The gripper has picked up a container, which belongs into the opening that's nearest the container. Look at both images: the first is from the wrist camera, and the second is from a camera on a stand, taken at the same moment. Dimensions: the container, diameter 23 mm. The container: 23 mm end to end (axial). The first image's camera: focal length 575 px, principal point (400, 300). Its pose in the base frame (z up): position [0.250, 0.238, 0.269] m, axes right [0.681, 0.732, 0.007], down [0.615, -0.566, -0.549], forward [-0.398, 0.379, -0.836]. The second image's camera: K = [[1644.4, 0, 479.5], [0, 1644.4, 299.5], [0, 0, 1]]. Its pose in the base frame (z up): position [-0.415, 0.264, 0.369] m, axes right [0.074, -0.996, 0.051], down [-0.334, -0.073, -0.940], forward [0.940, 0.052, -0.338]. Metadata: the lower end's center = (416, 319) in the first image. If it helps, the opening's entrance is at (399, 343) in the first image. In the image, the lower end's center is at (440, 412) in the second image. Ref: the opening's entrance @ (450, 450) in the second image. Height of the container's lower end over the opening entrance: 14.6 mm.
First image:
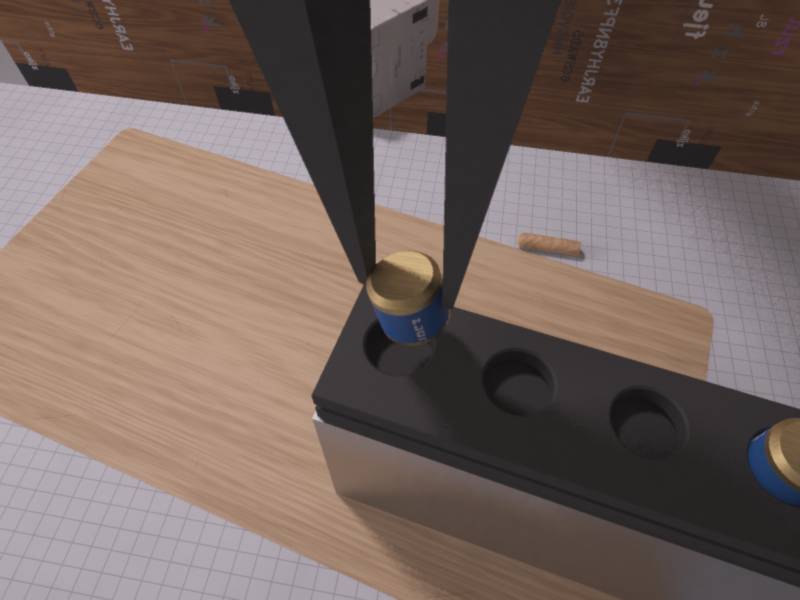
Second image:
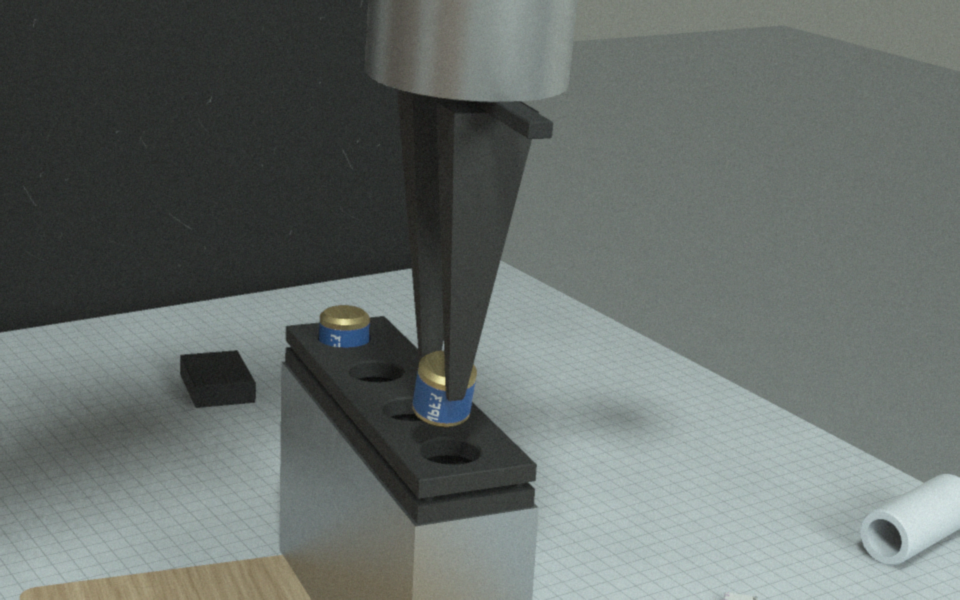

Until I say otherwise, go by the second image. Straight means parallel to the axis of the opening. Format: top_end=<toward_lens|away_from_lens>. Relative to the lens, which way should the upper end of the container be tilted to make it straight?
top_end=away_from_lens
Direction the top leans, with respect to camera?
Toward the camera.
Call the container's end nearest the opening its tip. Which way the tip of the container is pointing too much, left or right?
It points too much to the left.
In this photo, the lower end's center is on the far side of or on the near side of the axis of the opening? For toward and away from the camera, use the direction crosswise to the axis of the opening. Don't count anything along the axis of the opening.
far side
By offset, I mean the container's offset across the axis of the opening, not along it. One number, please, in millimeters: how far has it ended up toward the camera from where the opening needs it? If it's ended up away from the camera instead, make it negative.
-3.5 mm
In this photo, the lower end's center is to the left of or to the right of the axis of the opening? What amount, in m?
left, 0.0046 m
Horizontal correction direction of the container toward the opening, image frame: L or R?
R
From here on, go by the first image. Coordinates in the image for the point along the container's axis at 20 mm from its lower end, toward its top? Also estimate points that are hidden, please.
(404, 282)
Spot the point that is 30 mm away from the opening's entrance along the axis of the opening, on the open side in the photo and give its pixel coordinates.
(399, 296)
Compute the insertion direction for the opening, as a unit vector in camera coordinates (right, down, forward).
[-0.01, 0.55, 0.84]
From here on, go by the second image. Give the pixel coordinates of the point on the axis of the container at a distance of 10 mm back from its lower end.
(443, 392)
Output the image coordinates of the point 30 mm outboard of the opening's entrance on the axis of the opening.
(453, 381)
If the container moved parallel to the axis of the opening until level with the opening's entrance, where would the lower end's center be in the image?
(438, 446)
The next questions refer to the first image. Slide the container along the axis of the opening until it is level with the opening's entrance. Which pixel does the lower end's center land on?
(415, 341)
